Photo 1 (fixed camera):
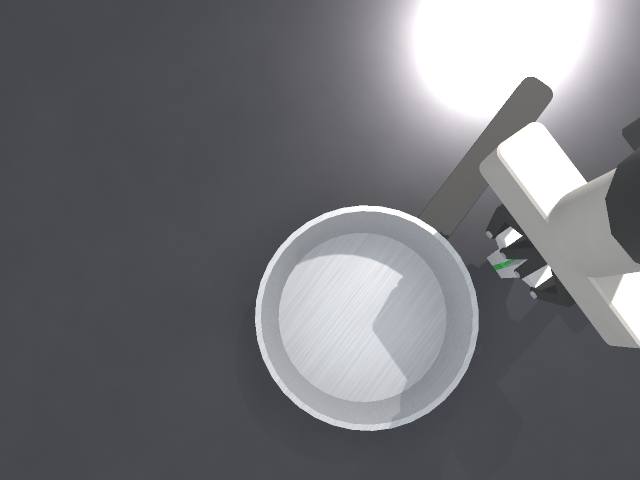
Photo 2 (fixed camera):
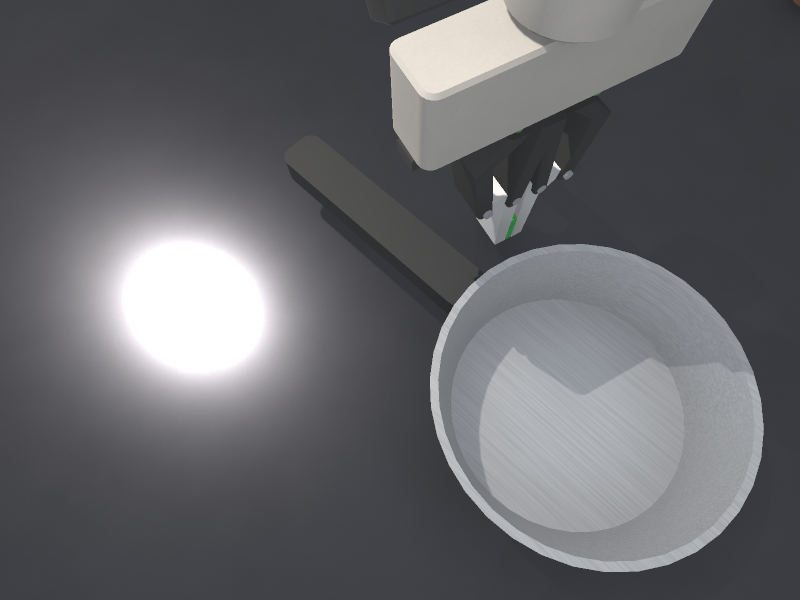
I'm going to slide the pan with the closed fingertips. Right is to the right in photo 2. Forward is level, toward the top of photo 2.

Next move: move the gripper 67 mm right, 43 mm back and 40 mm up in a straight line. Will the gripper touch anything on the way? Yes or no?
Yes
